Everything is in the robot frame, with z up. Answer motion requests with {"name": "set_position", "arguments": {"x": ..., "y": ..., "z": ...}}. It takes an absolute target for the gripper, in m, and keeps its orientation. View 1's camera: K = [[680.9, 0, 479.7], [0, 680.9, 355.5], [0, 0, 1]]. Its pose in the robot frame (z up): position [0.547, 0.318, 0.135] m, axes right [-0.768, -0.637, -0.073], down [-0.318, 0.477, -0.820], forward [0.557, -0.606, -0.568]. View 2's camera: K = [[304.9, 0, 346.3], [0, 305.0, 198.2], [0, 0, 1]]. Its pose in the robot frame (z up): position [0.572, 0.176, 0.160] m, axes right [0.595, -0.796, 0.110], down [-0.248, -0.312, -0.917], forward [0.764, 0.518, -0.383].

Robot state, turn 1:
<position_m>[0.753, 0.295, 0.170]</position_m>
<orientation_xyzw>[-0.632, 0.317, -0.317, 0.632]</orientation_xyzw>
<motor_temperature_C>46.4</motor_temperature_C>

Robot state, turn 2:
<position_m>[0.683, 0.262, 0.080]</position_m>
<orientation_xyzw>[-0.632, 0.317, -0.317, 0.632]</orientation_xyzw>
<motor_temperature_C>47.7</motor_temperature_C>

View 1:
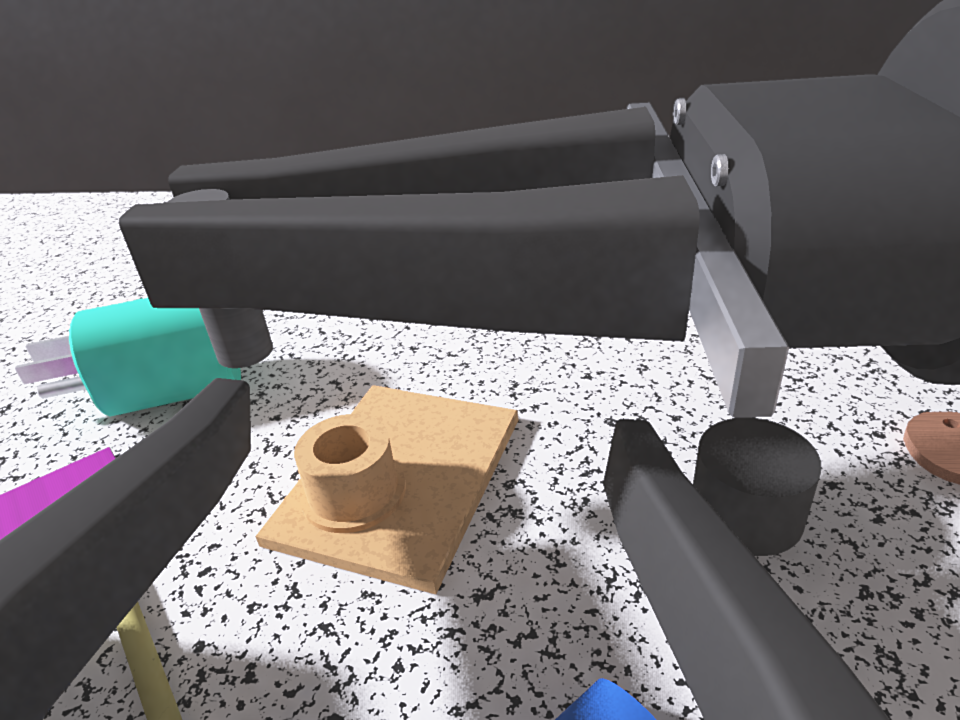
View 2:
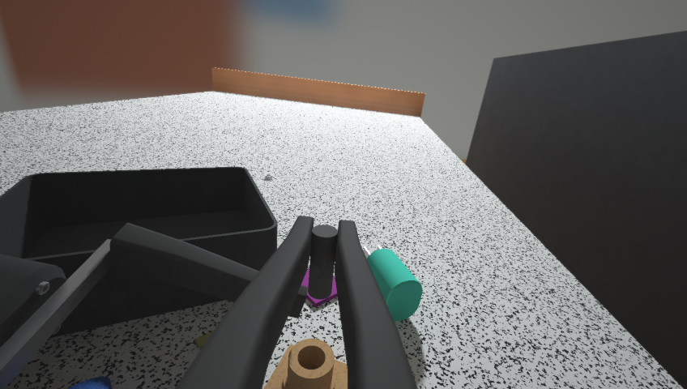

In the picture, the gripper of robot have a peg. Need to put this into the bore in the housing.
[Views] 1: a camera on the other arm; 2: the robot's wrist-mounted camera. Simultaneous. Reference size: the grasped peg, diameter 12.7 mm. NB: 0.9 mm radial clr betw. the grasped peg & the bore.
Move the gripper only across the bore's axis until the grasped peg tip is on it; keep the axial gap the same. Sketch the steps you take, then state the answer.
Now at [0.683, 0.262, 0.080]
Move by [-0.014, -0.010, 0.000]
x: 0.683 - 0.014 = 0.669
y: 0.262 - 0.010 = 0.252
z: 0.080 + 0.000 = 0.080
Answer: {"name": "set_position", "arguments": {"x": 0.669, "y": 0.252, "z": 0.080}}
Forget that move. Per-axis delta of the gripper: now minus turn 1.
[-0.070, -0.033, -0.090]
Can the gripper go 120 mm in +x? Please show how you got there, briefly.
Now at [0.683, 0.262, 0.080]
Move by [0.120, 0.000, 0.000]
x: 0.683 + 0.120 = 0.803
y: 0.262 + 0.000 = 0.262
z: 0.080 + 0.000 = 0.080
Answer: {"name": "set_position", "arguments": {"x": 0.803, "y": 0.262, "z": 0.080}}
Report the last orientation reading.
[-0.632, 0.317, -0.317, 0.632]
